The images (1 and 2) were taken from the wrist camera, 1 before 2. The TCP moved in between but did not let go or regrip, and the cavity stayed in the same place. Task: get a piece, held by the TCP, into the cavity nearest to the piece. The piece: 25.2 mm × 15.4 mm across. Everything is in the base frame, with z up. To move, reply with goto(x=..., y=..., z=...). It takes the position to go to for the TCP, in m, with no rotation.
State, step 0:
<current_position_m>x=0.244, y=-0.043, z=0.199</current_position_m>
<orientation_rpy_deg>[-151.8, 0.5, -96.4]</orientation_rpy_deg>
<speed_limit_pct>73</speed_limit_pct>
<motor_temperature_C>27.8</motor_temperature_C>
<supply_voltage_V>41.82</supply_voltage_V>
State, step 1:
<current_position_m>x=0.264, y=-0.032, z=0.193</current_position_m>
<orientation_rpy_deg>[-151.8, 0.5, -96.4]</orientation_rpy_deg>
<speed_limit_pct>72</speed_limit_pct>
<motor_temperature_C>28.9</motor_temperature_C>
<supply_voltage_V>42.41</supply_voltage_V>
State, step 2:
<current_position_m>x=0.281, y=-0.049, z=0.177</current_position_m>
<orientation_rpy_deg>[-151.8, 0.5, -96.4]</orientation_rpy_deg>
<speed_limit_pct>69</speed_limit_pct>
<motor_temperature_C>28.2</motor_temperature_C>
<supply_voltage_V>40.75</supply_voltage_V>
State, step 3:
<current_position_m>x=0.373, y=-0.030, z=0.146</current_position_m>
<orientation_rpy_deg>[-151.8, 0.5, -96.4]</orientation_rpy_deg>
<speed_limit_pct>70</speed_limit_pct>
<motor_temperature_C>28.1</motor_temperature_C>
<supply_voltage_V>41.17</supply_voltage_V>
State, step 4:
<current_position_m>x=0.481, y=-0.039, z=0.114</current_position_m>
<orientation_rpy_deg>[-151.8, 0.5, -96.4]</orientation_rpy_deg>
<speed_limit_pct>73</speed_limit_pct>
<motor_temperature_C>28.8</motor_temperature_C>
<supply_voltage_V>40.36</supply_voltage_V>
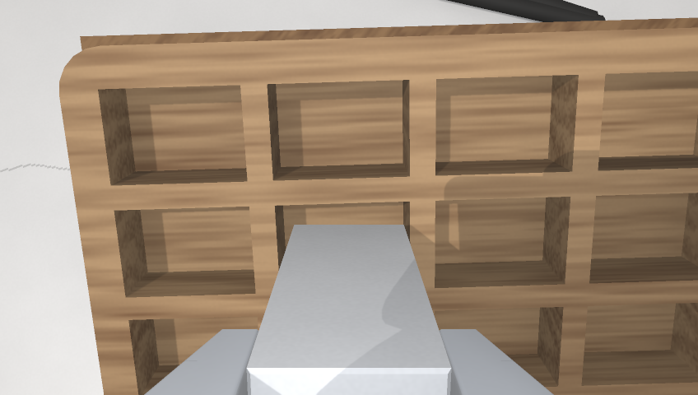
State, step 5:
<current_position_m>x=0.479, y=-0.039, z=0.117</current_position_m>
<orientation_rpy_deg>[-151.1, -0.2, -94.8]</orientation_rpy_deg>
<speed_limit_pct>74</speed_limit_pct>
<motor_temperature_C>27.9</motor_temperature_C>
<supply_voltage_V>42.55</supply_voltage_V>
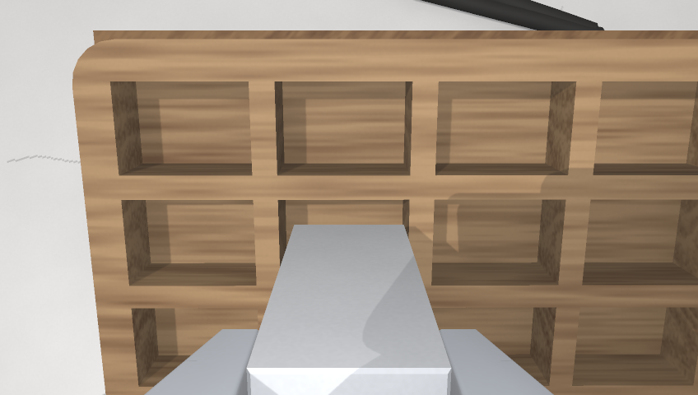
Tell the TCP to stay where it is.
goto(x=0.479, y=-0.039, z=0.117)
